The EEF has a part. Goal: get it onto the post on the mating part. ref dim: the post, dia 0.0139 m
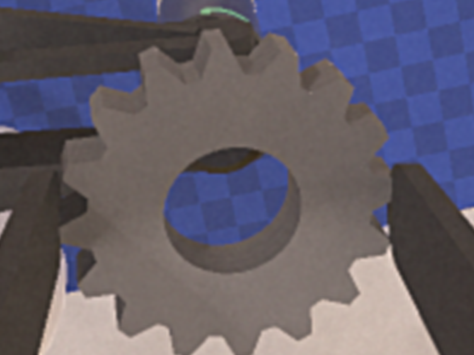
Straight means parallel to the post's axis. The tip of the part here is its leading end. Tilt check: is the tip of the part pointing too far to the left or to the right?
left
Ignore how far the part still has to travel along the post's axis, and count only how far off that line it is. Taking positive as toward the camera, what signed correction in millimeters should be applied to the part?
+5.1 mm
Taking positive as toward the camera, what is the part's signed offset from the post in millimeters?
-5.1 mm
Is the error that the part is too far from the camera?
Yes
